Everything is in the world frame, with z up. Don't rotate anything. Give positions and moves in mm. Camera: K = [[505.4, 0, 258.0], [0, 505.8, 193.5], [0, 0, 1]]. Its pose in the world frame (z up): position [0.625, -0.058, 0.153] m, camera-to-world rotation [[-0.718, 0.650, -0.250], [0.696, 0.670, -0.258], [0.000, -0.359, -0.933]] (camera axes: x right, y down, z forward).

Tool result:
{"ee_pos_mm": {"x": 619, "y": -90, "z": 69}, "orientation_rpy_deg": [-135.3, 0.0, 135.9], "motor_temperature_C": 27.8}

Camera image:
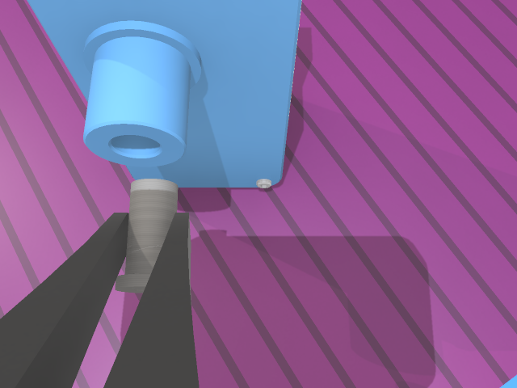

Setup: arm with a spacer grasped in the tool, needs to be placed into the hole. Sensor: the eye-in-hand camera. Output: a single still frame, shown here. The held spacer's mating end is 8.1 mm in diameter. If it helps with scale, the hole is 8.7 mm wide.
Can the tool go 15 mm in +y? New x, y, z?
{"x": 619, "y": -75, "z": 69}
